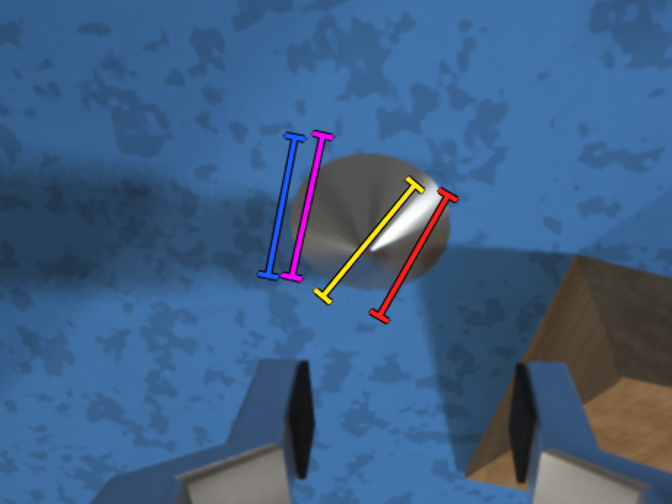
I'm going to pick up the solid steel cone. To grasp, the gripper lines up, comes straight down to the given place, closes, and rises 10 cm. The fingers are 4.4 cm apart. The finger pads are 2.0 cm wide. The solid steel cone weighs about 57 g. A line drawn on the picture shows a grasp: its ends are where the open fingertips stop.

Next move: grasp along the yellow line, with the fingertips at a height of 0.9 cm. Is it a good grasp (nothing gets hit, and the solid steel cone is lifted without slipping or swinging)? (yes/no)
no
